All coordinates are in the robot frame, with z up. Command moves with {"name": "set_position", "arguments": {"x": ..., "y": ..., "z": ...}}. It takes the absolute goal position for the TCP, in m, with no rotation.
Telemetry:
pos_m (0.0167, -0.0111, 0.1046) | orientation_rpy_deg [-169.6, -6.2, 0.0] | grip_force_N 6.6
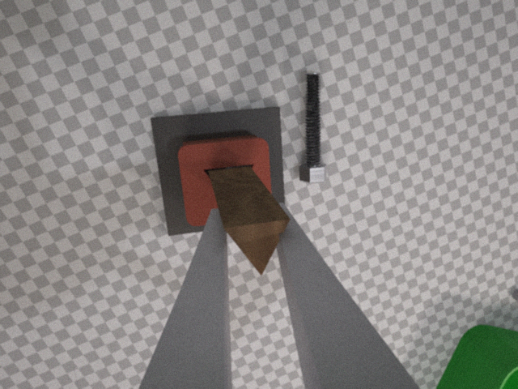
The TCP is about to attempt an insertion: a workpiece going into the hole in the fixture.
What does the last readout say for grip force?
6.6 N
